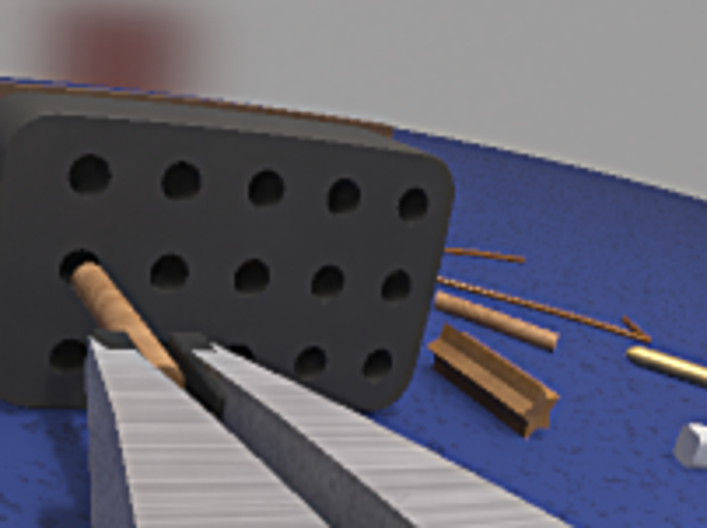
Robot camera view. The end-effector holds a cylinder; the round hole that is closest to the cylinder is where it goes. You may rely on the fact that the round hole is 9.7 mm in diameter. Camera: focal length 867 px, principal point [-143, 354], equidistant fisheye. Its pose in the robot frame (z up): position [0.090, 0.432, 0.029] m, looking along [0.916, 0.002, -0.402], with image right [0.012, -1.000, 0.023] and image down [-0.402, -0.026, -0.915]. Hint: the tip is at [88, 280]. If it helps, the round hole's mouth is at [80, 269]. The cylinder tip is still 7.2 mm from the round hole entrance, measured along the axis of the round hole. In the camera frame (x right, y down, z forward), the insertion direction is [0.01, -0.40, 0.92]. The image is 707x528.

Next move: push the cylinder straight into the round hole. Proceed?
Yes. It's lined up and straight, so slide it straight in.
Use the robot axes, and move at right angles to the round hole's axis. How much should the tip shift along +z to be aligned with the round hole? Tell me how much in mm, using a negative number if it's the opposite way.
0.0
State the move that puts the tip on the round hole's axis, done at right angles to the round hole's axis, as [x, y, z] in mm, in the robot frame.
[0.0, 0.2, 0.0]
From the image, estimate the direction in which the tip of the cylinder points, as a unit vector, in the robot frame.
[1.00, 0.00, 0.00]
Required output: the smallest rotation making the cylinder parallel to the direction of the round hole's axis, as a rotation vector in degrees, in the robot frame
[0, 0, 0]
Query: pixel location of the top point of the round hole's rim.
[81, 249]
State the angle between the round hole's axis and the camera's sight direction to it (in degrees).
23
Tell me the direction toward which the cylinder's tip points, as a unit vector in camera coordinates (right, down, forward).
[0.01, -0.40, 0.92]
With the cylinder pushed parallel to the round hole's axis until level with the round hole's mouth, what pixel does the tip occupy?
[80, 269]
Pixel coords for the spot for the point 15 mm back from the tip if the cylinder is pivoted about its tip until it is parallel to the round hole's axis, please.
[105, 304]
